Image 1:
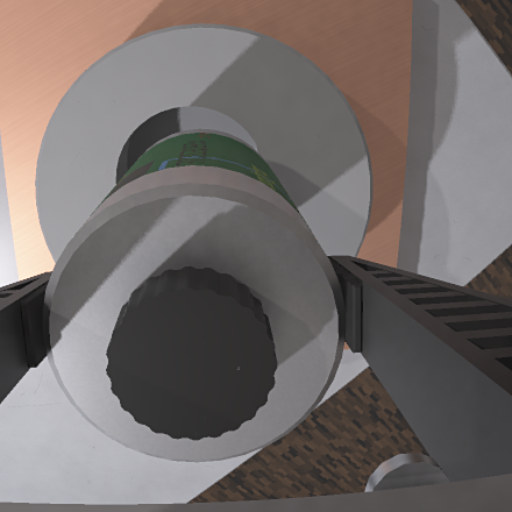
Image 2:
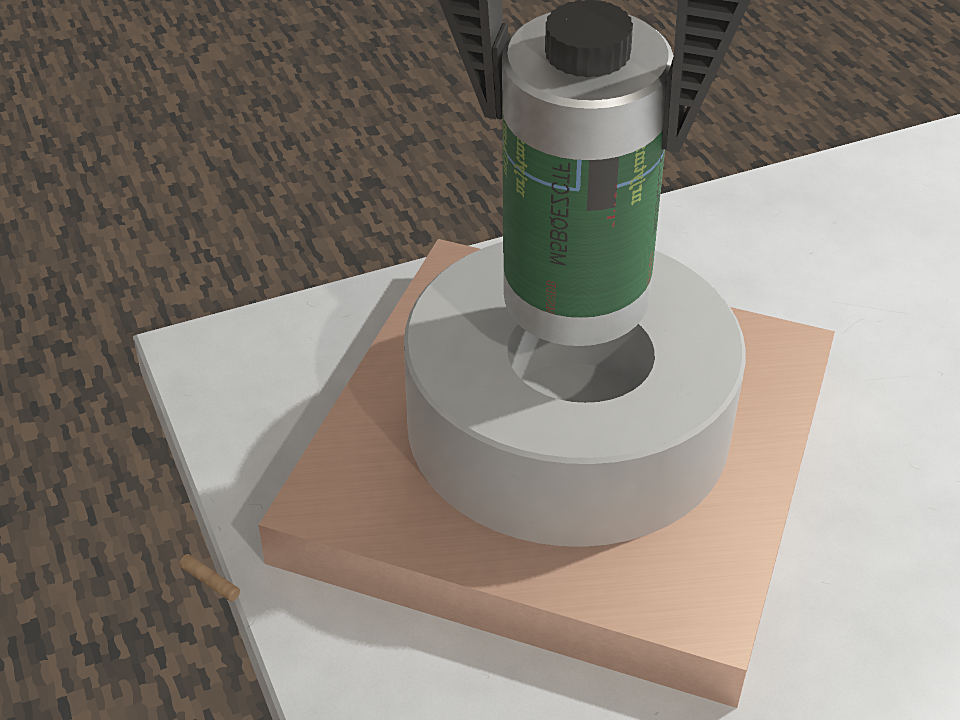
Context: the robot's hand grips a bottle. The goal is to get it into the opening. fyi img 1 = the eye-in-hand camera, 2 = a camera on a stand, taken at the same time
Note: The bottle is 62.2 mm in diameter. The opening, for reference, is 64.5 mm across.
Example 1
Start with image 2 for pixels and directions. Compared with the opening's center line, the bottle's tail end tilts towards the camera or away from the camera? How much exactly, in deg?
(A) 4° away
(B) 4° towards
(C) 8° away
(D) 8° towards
B
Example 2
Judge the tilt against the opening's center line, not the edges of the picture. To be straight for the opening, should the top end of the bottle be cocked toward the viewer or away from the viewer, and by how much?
Away from the viewer, 4°
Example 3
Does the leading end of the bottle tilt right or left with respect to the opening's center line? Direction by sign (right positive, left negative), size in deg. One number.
1
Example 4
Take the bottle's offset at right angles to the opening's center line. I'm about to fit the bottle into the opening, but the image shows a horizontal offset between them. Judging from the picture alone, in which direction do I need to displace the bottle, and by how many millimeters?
Right, 4 mm.
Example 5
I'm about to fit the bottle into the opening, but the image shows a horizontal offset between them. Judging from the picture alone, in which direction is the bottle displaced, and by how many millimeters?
Left, 4 mm.
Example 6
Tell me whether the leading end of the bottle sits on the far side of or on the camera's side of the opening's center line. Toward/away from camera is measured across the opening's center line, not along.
far side
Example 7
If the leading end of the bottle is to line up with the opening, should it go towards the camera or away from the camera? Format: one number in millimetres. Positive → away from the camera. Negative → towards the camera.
-6
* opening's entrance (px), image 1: [190, 180]
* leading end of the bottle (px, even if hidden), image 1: [201, 207]
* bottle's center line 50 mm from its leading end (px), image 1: [199, 241]
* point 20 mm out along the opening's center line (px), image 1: [188, 192]
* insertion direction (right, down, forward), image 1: [0.02, -0.41, 0.91]
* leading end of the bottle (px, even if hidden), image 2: [576, 296]
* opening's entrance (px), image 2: [581, 350]
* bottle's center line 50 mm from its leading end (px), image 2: [580, 207]
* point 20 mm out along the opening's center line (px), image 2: [583, 316]
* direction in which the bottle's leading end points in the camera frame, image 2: [0.02, 0.69, 0.73]
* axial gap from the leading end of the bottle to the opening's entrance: 26 mm
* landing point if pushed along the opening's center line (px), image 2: [573, 341]
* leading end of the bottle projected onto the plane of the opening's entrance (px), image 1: [202, 190]
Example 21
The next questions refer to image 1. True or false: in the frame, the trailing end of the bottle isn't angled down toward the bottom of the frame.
True
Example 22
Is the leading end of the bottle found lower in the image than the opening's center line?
yes
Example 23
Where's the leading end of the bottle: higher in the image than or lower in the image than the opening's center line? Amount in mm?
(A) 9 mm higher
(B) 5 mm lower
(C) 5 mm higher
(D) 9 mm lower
B
